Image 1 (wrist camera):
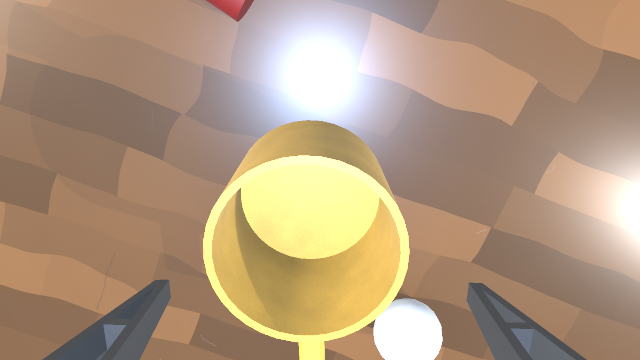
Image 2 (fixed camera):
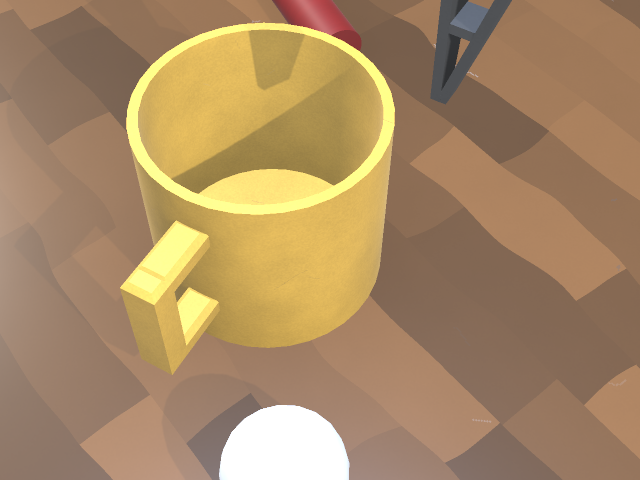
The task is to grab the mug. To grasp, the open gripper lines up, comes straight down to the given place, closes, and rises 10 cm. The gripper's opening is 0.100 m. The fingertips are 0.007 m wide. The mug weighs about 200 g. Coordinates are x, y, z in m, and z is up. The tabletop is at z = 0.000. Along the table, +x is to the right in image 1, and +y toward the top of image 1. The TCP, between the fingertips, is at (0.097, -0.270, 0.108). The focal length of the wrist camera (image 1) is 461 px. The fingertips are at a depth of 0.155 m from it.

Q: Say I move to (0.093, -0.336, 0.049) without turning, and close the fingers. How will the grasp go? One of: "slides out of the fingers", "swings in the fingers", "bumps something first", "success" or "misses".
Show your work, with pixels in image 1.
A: Open fingertips: (211, 343) and (411, 345)
Their height above the table: 0.049 m
Way in: clear.
The fingers overlap it by 0.014 m from their tips.
Width at the pads: 0.011 m
Once gripped, the pads press on it head-on.
Weight: about 200 g
Center of mass: (309, 225), 0.056 m horizontally from the middle of where it's gripped
The pads can hold that.
Answer: success

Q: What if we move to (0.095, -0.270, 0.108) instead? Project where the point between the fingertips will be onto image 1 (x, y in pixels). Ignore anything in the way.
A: (313, 290)

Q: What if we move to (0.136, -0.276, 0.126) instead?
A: (449, 338)

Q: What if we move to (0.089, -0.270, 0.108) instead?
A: (296, 290)

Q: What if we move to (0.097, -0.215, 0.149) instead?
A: (317, 164)
